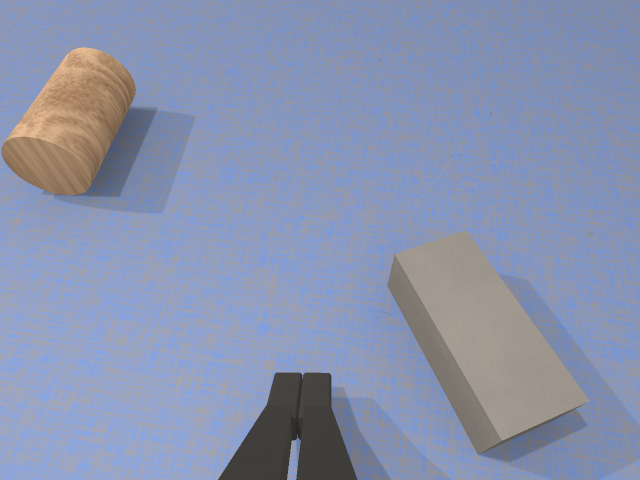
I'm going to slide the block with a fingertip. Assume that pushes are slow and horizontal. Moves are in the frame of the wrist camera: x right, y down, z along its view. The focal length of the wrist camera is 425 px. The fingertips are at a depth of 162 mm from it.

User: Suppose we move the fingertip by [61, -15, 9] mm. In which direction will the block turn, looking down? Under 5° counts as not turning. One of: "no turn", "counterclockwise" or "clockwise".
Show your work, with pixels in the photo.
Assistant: The push goes from [302, 383] to [456, 339].
In the photo, it goes mostly right.
The center of mass is at [471, 333].
The push's line passes through the center of mass.
Pushing right, through the center of mass, slides it with almost no turn.
Answer: no turn

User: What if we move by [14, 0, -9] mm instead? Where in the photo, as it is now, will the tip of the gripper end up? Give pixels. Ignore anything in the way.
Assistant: [342, 391]

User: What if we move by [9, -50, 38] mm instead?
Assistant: [324, 249]

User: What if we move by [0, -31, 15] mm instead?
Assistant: [304, 296]

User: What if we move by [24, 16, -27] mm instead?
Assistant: [373, 461]
